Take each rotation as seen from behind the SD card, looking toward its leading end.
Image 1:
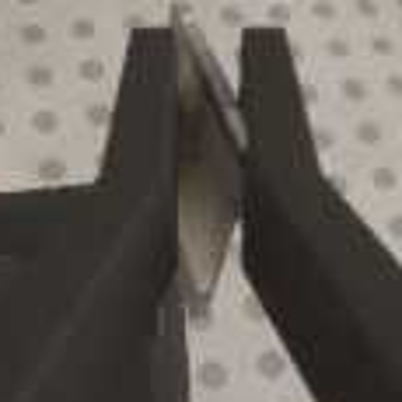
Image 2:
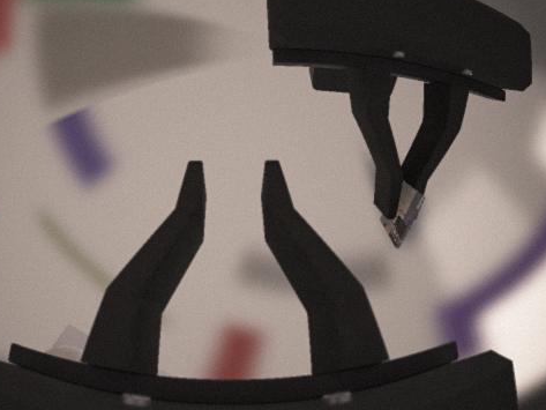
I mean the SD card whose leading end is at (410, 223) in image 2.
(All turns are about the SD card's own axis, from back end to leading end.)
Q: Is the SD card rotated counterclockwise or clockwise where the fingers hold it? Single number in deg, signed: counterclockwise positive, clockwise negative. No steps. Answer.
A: 18
